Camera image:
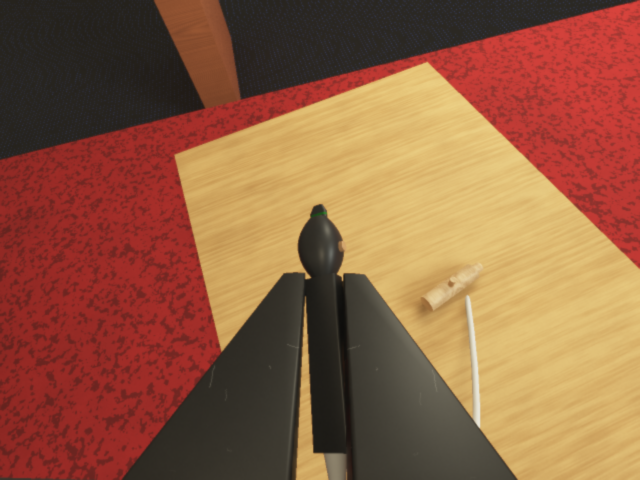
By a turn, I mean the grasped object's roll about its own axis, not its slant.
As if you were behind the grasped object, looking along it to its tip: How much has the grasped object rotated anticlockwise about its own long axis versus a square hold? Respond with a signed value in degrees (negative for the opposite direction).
29
